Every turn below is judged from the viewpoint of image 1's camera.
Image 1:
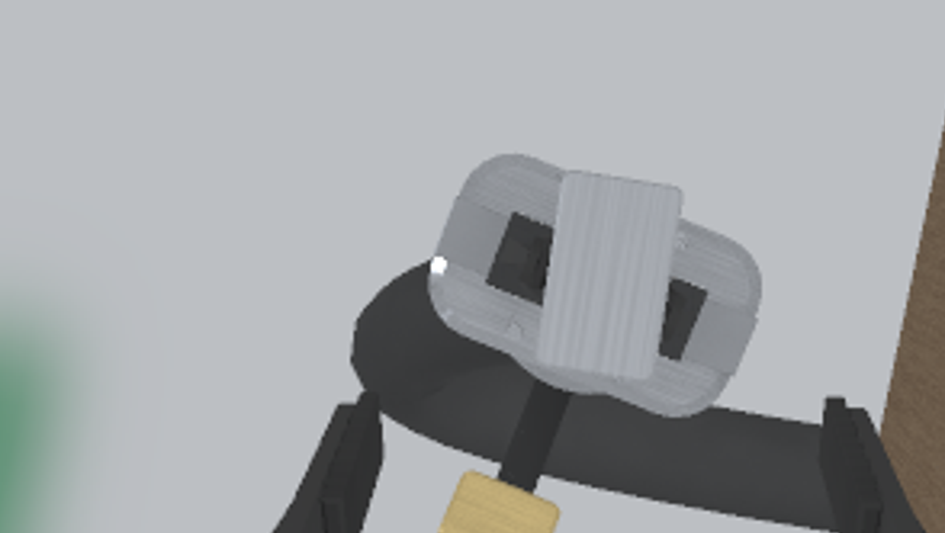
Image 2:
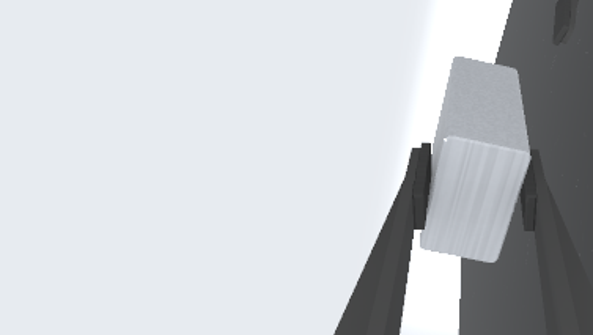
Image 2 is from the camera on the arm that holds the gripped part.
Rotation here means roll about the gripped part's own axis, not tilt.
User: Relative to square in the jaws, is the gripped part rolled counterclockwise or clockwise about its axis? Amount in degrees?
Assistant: Counterclockwise, 13.1 degrees
